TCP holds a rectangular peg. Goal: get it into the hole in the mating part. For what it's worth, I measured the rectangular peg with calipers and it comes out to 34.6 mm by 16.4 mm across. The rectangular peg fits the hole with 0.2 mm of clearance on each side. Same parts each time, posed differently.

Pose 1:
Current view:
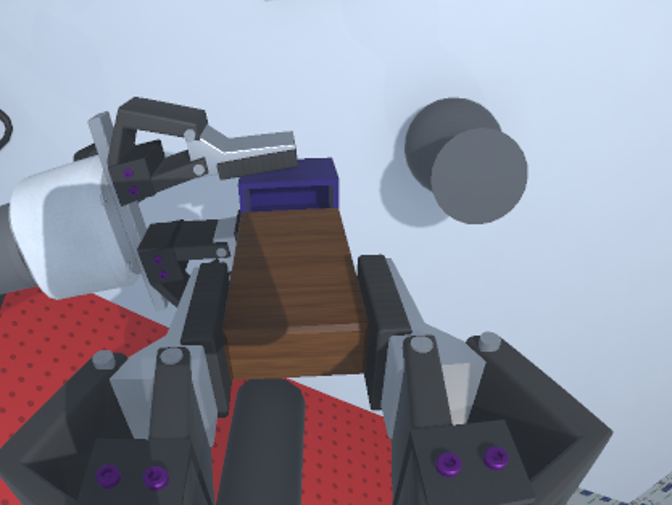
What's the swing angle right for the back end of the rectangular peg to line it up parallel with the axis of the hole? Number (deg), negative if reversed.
0
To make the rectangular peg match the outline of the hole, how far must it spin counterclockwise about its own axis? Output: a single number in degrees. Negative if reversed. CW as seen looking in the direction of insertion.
0
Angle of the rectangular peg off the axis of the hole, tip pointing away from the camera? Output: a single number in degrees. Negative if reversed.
0
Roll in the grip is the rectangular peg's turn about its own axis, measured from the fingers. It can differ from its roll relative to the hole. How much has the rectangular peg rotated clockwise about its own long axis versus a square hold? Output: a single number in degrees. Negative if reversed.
0
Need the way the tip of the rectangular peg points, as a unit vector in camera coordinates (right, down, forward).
[-0.02, -0.59, 0.81]
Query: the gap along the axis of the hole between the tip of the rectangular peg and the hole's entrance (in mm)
21 mm

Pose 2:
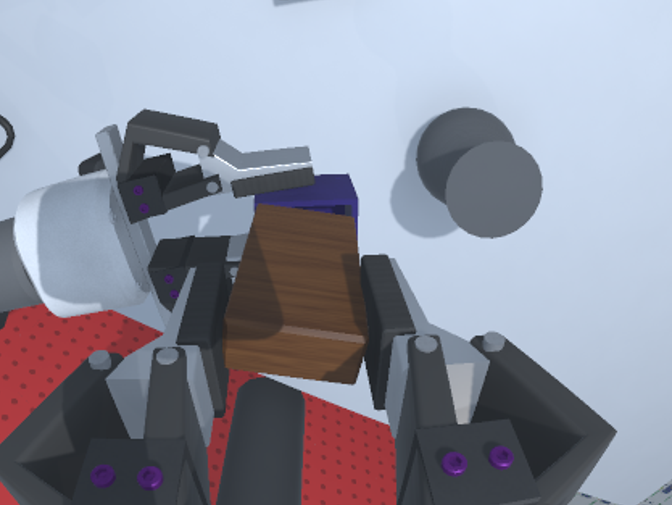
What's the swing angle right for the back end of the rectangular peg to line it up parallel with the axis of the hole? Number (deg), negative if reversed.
+5
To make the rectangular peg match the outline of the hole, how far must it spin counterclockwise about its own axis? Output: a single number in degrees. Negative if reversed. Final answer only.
+10
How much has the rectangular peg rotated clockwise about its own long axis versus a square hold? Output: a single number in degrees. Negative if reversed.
+10
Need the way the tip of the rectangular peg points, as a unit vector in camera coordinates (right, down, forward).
[0.06, -0.59, 0.80]
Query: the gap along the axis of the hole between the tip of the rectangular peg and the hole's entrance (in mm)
12 mm

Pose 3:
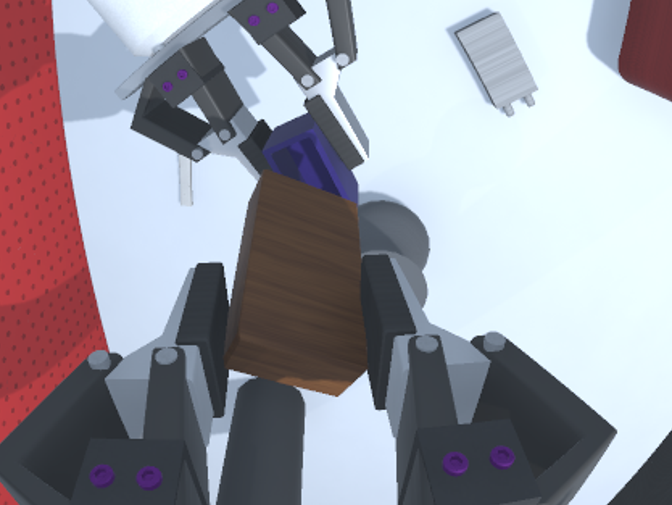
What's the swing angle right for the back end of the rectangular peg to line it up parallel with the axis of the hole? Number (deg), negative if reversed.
-7
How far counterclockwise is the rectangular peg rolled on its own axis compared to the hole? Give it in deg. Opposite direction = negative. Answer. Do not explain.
+38
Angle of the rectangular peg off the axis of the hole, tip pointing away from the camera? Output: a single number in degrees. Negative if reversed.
-9
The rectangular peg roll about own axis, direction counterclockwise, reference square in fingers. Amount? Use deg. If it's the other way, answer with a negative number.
-25
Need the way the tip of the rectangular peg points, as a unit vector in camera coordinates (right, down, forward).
[0.05, -0.78, 0.63]
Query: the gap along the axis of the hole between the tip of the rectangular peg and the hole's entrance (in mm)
19 mm

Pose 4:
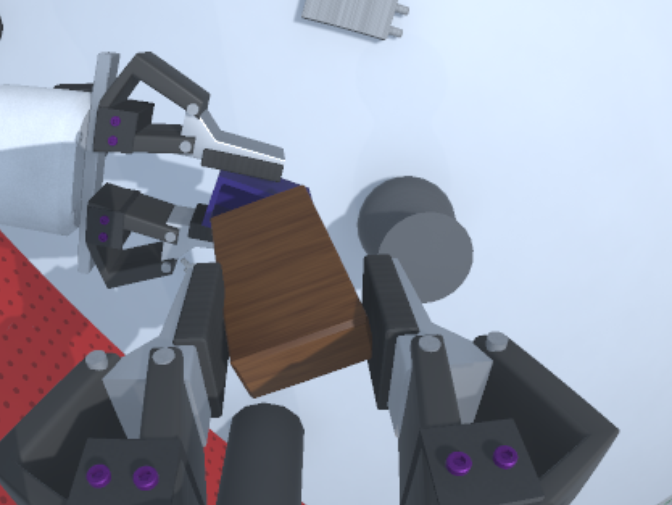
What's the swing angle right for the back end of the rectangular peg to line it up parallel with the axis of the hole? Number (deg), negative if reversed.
-10
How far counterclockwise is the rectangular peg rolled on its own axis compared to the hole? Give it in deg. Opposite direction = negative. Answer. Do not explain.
+39
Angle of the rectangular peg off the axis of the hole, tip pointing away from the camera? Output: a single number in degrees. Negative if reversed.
-10
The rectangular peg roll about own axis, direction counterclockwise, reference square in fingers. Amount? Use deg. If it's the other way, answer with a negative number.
+13
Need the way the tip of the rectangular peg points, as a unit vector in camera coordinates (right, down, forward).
[-0.20, -0.67, 0.72]
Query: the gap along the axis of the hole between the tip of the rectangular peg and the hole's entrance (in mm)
17 mm

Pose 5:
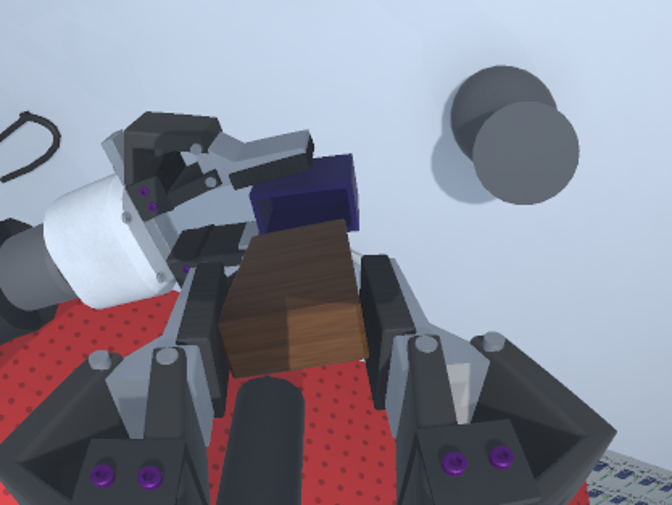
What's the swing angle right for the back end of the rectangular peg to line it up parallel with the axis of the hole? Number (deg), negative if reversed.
-1
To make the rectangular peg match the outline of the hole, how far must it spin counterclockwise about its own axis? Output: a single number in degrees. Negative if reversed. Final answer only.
-2
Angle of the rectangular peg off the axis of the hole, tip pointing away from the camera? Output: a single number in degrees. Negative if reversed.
+14
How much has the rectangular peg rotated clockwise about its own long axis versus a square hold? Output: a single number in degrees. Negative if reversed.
-10
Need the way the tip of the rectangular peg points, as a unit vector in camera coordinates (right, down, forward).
[0.05, -0.45, 0.89]
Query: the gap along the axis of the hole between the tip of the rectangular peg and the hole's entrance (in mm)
15 mm

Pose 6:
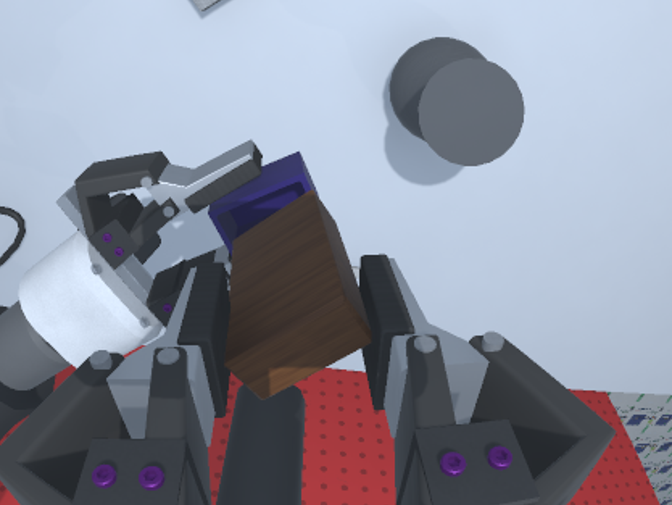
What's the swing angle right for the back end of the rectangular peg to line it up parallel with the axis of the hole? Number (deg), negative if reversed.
-2
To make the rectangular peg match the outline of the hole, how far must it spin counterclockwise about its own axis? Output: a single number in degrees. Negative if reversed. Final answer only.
-11
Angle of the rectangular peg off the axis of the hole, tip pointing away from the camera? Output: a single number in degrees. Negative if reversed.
0
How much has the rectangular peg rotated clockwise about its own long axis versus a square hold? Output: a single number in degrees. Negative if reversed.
-31
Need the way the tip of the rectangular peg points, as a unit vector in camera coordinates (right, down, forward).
[-0.07, -0.58, 0.81]
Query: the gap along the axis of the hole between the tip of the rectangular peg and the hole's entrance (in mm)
12 mm

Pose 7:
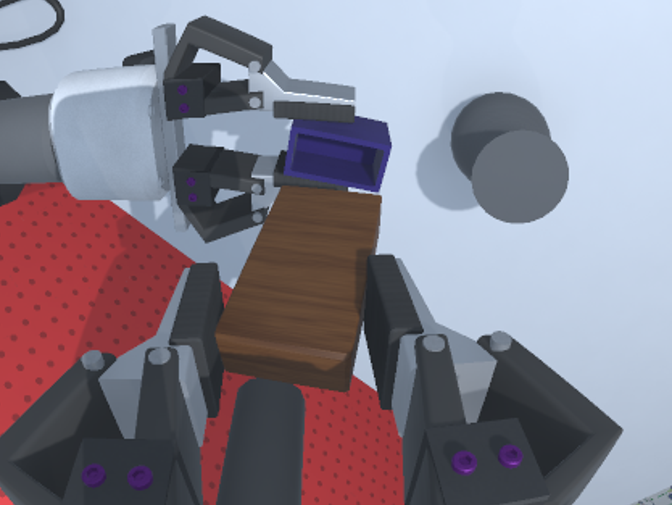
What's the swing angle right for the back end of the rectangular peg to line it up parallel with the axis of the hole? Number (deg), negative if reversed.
+8
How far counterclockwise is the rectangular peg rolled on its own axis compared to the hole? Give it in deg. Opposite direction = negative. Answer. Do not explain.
+11
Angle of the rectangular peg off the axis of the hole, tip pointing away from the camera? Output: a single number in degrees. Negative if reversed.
-7
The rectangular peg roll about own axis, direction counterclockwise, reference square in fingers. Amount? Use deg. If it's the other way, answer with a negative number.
+2
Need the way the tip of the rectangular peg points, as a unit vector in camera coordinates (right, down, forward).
[0.24, -0.73, 0.64]
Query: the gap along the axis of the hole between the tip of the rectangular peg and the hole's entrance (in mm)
30 mm

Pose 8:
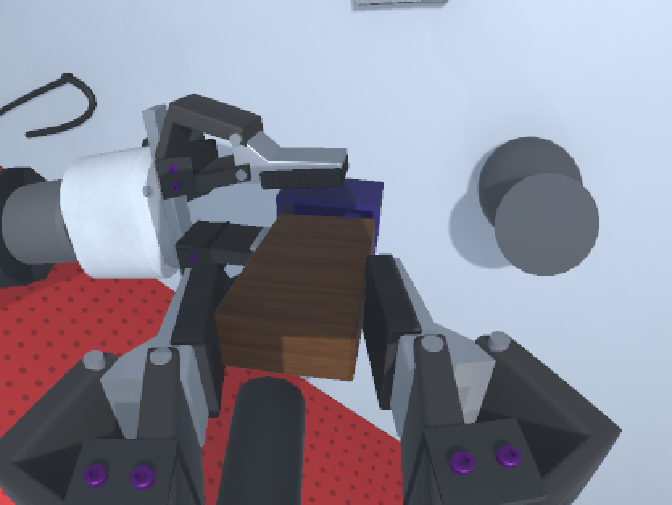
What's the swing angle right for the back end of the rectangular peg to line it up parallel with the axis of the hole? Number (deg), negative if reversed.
0
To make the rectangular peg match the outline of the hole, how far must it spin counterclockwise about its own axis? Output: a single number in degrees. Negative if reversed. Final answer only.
-3
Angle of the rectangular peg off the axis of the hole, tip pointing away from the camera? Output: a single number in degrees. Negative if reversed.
+1
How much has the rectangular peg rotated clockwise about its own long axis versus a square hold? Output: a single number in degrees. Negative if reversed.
+1
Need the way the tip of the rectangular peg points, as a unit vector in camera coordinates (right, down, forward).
[0.22, -0.54, 0.81]
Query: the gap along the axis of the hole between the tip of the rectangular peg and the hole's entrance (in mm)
11 mm
